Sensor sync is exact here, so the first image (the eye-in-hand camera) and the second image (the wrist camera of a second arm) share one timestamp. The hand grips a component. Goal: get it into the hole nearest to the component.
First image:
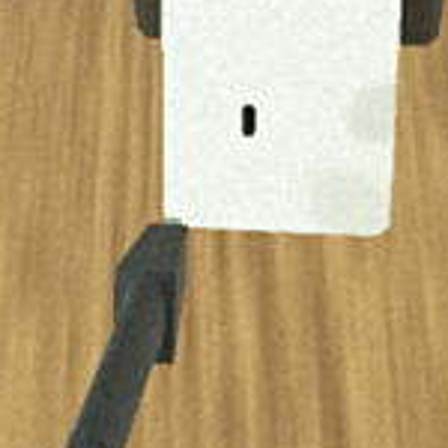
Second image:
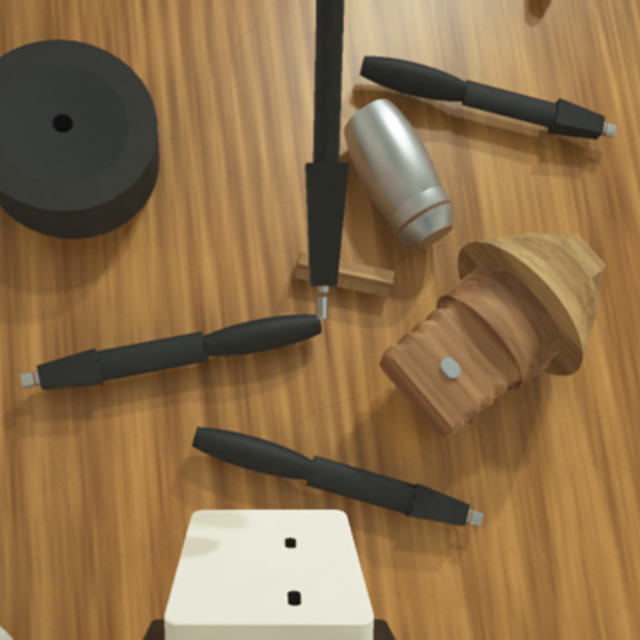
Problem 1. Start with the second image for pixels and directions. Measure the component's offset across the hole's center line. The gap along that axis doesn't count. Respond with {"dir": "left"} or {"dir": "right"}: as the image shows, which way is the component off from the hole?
{"dir": "right"}
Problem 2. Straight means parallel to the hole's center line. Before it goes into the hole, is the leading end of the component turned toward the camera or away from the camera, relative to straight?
away
